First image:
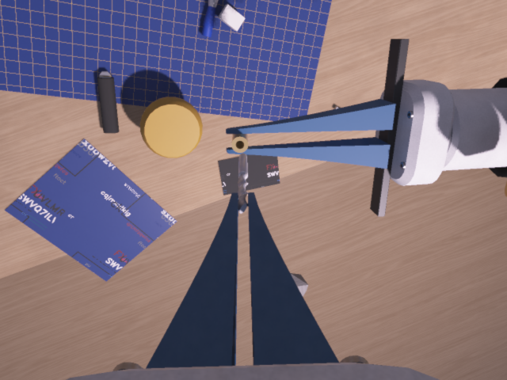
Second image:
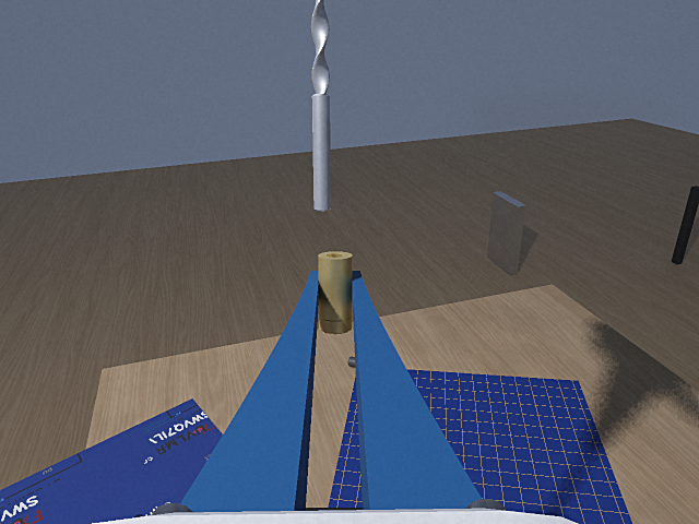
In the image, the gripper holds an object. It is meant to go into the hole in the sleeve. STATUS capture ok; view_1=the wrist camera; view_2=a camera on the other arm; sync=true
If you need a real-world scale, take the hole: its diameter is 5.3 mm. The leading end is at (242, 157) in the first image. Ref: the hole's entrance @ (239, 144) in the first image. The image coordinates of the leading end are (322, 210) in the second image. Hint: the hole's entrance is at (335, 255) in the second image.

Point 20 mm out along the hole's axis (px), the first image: (239, 154)
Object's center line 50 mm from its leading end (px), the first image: (243, 188)
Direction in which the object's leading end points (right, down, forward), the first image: [-0.03, -0.38, 0.93]
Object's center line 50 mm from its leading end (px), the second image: (320, 29)
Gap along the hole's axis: 14 mm
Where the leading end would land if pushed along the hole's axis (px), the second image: (322, 256)
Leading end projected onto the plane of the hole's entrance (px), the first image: (242, 150)
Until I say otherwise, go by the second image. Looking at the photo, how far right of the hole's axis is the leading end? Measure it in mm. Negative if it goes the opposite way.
-4
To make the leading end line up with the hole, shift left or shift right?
Right
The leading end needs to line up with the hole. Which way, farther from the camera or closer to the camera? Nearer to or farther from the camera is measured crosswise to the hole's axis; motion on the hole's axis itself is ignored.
Farther
